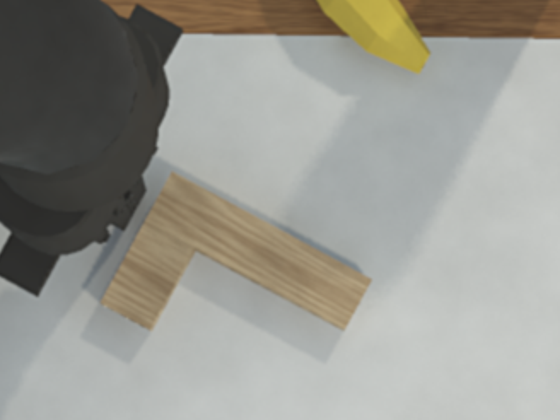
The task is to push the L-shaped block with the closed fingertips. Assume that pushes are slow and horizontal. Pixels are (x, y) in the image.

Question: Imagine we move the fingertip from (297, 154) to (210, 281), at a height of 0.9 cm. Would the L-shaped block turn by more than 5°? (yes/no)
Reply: no
